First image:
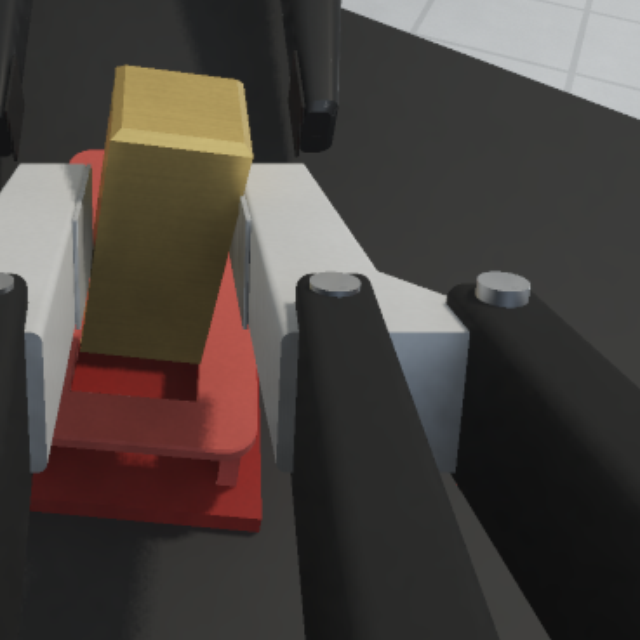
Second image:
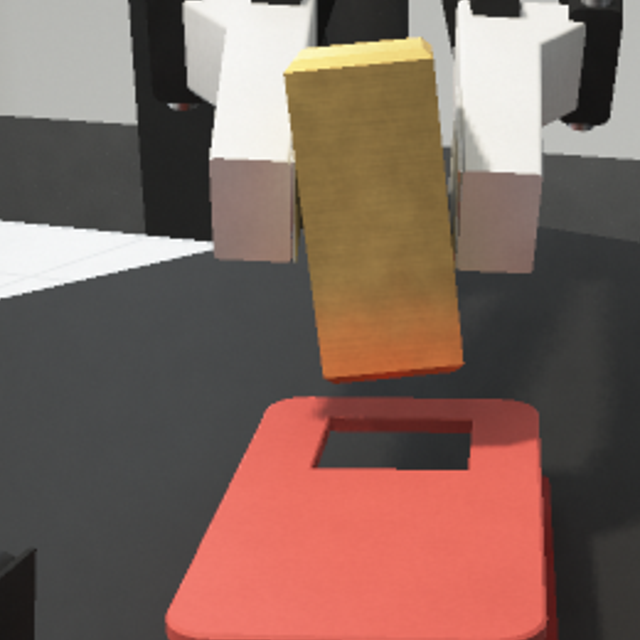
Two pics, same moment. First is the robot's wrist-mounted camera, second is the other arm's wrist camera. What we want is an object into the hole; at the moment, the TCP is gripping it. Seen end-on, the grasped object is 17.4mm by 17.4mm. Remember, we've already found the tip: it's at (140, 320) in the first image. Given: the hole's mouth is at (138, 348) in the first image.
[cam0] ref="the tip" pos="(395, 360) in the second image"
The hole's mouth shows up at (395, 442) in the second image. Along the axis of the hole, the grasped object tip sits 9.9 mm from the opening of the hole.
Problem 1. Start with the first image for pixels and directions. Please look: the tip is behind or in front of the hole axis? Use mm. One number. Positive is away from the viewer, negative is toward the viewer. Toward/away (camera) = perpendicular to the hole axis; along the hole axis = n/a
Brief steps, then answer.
The first image: tip at (140, 320), hole at (138, 348)
The second image: tip at (395, 360), hole at (395, 442)
Let g be the gap along the axis, d the offset away from the first image's camera, and s the offset to the right in the first image
s ≈ 0.0 mm
In the first image it looks 4.2 mm out along the axis: 0.69 g + 0.72 d = 4.2
In the second image it looks 10.5 mm out along the axis: 0.94 g - 0.34 d + 0.01 s = 10.5
Solving: g = 9.9 mm, d = -3.6 mm
=> -3.6

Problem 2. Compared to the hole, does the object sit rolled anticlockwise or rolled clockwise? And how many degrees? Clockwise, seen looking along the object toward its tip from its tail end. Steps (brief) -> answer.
Across its tip, its midline runs from (91, 314) to (189, 325)
Matched to the hole, that would run from (91, 312) to (189, 327)
So it's rolled about 4° anticlockwise
=> 4 deg anticlockwise

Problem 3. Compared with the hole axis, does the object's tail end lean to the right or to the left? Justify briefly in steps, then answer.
Tip at (140, 320)
30 mm back along its center line: (171, 161)
If it were straight, that would be at (149, 158)
The difference has a component of 21.5 px to the right
At about 7.52 px/mm, that's 21.5 / 7.52 = 2.9 mm
Its tail end leans asin(2.9 / 30) = 6° that way, so its tip points to the left
=> right
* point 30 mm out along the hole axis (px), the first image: (147, 200)
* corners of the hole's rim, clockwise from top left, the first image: (86, 301), (201, 311), (196, 400), (69, 389)
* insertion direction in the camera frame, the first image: [-0.05, 0.81, 0.58]
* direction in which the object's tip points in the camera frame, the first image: [-0.15, 0.80, 0.58]
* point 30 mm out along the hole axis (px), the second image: (392, 211)
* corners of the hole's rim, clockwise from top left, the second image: (329, 417), (472, 418), (468, 469), (311, 467)
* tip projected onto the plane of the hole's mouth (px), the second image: (396, 432)
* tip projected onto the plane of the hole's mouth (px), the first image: (138, 365)

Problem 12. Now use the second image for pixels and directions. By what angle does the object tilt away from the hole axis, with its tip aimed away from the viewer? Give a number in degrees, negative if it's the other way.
0

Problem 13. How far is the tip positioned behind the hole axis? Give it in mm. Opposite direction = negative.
3.6
